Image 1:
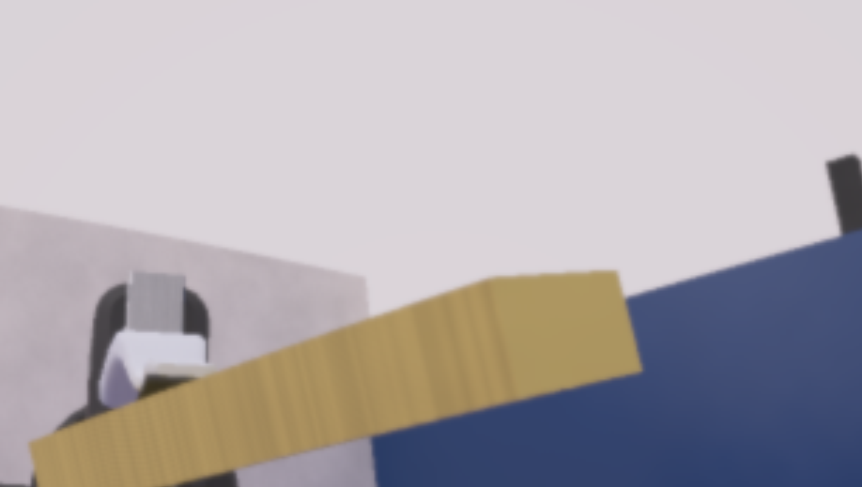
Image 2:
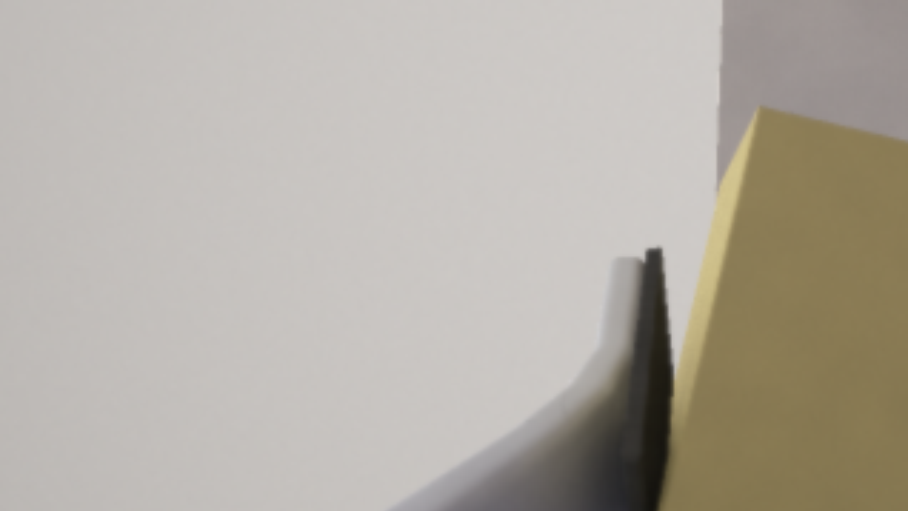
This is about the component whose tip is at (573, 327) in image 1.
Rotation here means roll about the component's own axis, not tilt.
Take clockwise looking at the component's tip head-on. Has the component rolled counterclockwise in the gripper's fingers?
Yes

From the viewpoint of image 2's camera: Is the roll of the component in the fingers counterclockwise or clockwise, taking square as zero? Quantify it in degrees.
16° clockwise
